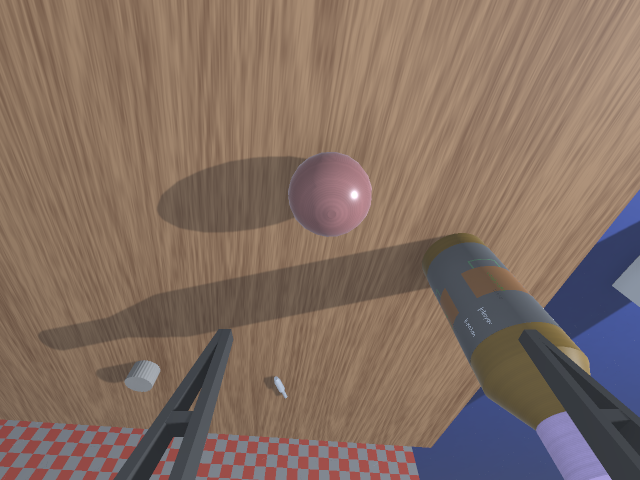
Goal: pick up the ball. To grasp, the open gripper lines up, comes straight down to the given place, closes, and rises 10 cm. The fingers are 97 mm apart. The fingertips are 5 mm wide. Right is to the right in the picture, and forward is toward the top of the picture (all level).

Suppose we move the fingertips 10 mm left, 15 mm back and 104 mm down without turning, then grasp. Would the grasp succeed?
No

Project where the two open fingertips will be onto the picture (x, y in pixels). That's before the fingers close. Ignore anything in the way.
(259, 221) and (405, 223)

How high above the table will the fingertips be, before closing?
43 mm

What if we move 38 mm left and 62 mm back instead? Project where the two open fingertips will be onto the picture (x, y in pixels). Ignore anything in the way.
(168, 429) and (385, 428)

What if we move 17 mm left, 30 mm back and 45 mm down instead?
(229, 303) and (415, 304)

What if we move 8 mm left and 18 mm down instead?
(223, 295) and (472, 296)
